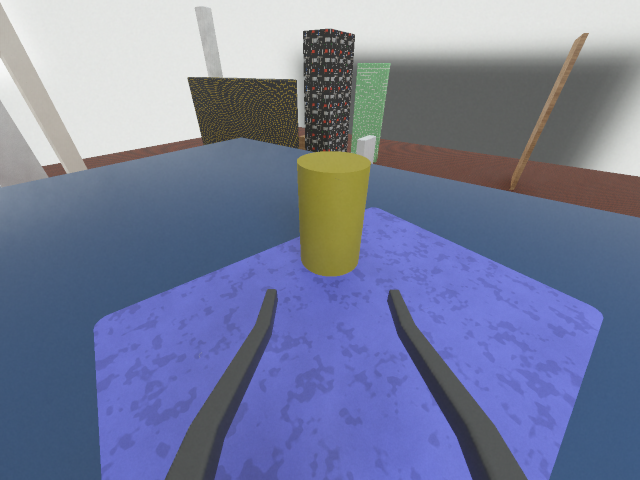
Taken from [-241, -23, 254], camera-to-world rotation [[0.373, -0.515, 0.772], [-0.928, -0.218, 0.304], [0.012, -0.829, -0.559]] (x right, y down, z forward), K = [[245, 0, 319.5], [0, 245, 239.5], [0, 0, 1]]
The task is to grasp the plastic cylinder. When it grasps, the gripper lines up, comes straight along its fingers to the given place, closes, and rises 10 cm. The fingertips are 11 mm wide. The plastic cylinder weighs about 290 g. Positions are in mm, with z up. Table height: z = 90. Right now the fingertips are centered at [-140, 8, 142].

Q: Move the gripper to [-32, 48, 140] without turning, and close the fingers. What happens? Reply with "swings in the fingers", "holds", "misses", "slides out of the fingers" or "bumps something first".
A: holds

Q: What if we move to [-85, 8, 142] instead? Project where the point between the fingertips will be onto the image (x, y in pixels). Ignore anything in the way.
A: [356, 247]

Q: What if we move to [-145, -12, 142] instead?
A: [362, 311]
